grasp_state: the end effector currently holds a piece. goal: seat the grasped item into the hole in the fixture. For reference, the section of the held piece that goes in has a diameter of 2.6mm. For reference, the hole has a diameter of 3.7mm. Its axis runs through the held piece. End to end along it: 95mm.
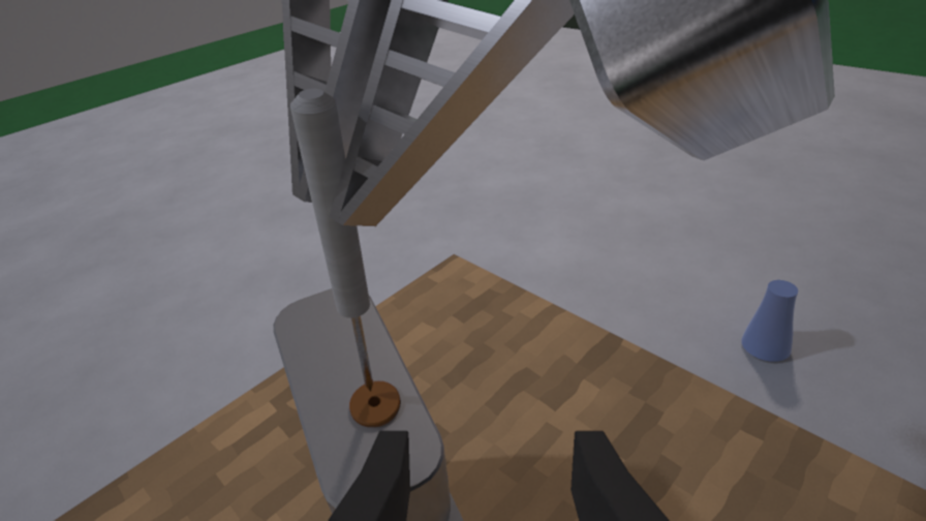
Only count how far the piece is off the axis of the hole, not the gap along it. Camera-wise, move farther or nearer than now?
Nearer
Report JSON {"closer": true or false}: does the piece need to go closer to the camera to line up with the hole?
{"closer": true}
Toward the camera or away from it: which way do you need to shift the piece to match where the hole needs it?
Toward
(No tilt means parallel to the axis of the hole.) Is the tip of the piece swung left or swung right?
It's swung left.
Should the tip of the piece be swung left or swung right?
It should be swung right.
